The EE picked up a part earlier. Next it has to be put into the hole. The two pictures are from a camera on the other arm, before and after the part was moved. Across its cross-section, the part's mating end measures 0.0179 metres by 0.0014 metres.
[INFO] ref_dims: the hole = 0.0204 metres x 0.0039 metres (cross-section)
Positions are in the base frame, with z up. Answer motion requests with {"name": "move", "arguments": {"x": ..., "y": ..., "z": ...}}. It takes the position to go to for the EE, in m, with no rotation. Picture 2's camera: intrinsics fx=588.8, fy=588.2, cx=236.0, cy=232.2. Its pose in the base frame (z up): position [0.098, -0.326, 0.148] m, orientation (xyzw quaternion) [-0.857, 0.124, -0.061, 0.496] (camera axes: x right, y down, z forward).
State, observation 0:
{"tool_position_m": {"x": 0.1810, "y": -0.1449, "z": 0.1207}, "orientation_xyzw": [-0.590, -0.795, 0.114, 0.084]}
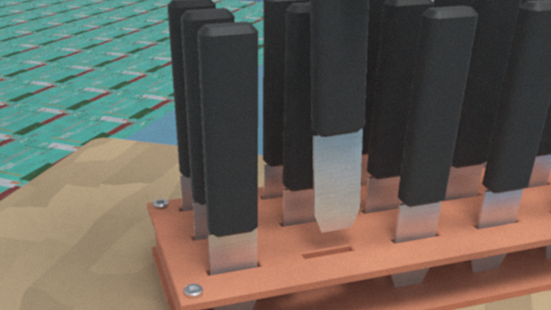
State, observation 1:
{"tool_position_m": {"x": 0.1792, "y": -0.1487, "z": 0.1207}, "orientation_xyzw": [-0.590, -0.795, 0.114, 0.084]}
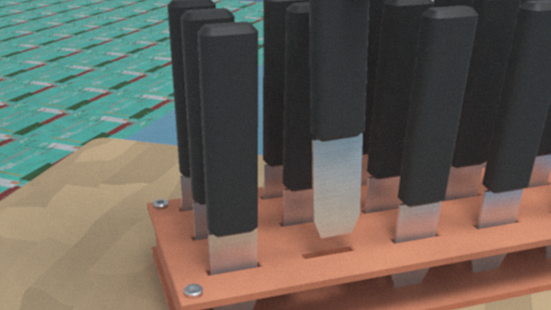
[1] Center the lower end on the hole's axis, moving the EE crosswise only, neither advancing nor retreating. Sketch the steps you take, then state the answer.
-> Now at {"x": 0.1792, "y": -0.1487, "z": 0.1207}
Move by {"x": -0.0021, "y": 0.0021, "z": 0.0000}
x: 0.1792 - 0.0021 = 0.1771
y: -0.1487 + 0.0021 = -0.1466
z: 0.1207 + 0.0000 = 0.1207
=> {"name": "move", "arguments": {"x": 0.1771, "y": -0.1466, "z": 0.1207}}
